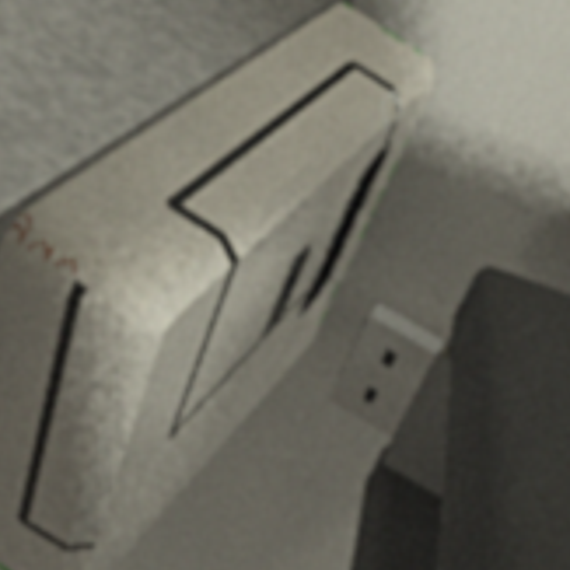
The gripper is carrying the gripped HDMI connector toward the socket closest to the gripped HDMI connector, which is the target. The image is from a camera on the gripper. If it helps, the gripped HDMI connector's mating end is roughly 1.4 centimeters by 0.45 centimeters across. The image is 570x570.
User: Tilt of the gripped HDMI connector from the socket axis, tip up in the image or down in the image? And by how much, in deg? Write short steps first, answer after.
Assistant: Tip at (355, 348)
10 mm back along its center line: (429, 392)
If it were straight, that would be at (428, 394)
The difference has a component of 2.9 px up in the image
At about 8.66 px/mm, that's 2.9 / 8.66 = 0.3 mm
Its tail end leans asin(0.3 / 10) = 2° that way, so its tip points down in the image
Final answer: Down, 2°
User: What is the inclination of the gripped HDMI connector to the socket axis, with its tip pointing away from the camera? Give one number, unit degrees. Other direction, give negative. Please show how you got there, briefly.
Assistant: If it were straight, the gripped HDMI connector would be seen about 84° from end-on
It's seen about 83° from end-on
Its tail end leans 84 - 83 = 1° closer to the camera, so its tip points farther from the camera
Final answer: 1
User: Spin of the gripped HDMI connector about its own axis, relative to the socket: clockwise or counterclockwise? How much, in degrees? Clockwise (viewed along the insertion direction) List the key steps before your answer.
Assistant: Across its tip, its midline runs from (336, 389) to (376, 304)
Matched to the socket, that would run from (338, 386) to (373, 306)
So it's rolled about 5° clockwise
Final answer: Clockwise, 5°
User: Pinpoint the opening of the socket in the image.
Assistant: (286, 291)
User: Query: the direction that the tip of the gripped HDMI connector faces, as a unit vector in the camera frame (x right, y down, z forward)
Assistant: [-0.86, -0.51, 0.00]
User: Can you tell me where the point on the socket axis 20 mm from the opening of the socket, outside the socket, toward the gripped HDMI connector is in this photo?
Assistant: (433, 385)
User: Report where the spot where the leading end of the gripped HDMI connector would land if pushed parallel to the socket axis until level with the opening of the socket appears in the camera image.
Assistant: (281, 300)
